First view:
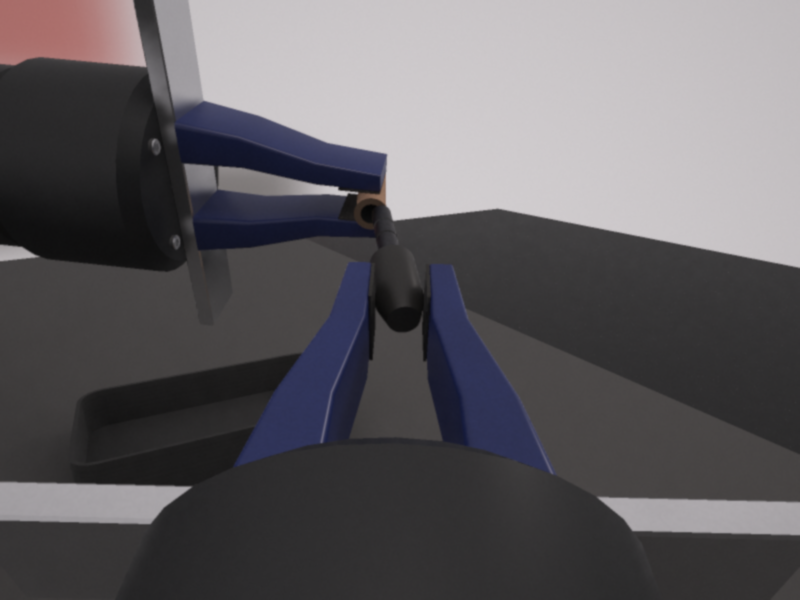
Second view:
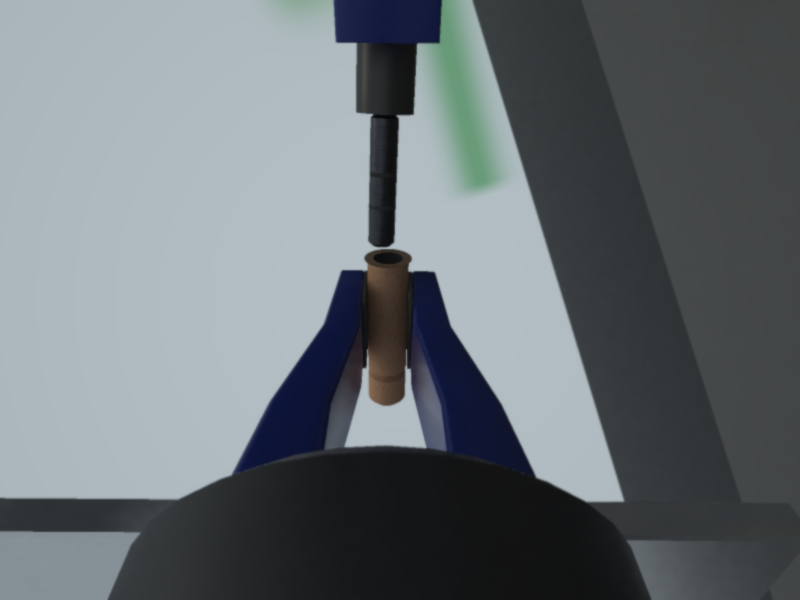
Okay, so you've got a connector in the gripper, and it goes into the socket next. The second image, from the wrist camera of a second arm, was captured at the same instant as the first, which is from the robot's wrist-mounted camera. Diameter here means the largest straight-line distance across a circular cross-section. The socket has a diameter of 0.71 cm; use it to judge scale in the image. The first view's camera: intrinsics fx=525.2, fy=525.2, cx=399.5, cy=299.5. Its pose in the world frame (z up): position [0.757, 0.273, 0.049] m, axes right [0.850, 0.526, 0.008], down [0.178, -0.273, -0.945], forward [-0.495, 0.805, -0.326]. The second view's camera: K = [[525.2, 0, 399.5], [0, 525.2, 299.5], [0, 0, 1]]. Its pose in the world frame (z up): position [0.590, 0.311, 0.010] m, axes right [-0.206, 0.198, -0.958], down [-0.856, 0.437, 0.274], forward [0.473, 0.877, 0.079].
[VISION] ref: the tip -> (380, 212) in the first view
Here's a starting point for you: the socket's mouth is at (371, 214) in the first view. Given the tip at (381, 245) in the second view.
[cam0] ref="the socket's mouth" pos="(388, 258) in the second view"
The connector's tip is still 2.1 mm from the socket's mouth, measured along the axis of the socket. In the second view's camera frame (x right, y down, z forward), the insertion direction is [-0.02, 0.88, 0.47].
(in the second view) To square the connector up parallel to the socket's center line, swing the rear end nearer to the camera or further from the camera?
Nearer

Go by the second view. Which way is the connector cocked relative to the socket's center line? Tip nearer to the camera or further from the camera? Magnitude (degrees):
Nearer, 6°

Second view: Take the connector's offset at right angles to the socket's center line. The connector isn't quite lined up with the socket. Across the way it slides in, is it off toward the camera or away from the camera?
away

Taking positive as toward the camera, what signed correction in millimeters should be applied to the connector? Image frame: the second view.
+3.2 mm

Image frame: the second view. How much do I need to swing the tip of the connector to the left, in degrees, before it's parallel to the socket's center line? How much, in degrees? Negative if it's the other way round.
-1
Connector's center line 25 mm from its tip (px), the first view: (389, 254)
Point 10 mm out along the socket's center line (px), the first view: (370, 228)
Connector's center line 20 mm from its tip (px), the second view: (383, 160)
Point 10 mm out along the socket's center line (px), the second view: (388, 218)
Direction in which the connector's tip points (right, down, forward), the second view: [-0.04, 0.93, 0.38]
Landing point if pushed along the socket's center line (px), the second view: (381, 252)
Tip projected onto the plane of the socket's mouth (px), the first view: (380, 209)

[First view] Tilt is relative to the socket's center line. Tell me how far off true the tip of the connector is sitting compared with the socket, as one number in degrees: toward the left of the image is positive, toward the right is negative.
6°

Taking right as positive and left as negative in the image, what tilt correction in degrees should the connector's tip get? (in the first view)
6°
